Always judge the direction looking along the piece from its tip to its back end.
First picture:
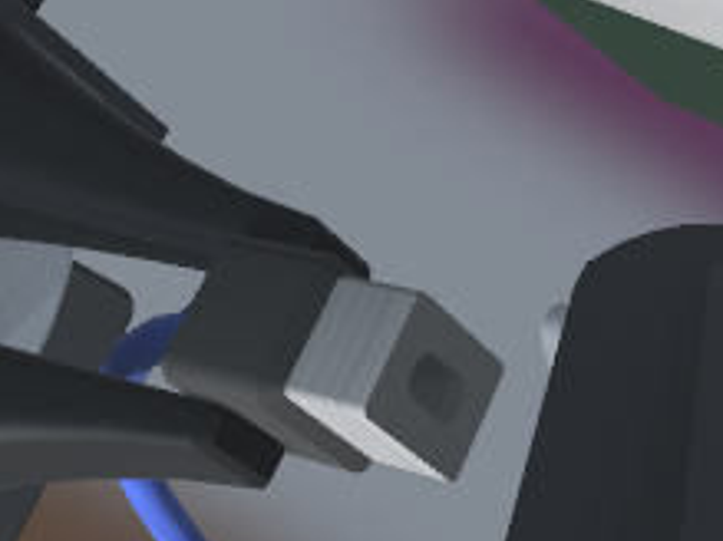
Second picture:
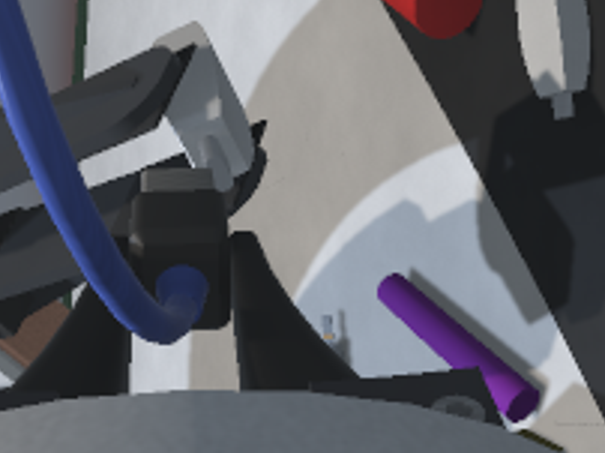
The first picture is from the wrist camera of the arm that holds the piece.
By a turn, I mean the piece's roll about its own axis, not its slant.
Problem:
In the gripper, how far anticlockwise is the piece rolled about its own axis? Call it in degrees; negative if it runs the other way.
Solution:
-15.0
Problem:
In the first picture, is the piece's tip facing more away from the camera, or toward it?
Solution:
away
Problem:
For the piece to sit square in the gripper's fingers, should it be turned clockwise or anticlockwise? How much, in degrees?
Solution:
anticlockwise, 15.0°
